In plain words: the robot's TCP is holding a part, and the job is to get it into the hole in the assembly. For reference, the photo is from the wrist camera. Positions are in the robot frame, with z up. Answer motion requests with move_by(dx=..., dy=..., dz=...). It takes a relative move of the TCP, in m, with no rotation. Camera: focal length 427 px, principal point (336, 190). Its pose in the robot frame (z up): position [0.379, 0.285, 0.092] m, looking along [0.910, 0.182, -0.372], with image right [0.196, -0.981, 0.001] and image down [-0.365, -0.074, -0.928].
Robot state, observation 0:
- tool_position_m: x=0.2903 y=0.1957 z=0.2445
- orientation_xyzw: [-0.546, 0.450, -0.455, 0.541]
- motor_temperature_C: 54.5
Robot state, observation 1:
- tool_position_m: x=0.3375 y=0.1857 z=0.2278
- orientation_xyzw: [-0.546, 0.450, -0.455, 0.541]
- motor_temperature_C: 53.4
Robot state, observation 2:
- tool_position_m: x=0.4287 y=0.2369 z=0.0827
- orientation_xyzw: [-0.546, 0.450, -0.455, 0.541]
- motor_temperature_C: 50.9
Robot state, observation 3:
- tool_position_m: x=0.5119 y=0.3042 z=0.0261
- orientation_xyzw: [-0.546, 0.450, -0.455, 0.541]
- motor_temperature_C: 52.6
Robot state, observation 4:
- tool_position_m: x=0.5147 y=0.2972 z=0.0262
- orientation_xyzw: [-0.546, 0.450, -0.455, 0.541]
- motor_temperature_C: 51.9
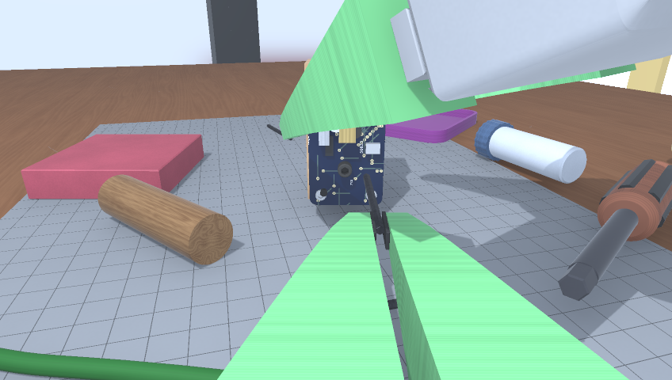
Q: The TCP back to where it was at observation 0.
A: move_by(dx=-0.2244, dy=-0.1015, dz=0.2183)
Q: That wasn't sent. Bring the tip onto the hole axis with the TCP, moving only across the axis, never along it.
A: move_by(dx=-0.0018, dy=0.0092, dz=-0.0003)
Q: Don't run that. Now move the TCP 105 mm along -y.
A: move_by(dx=0.0000, dy=-0.1050, dz=0.0000)
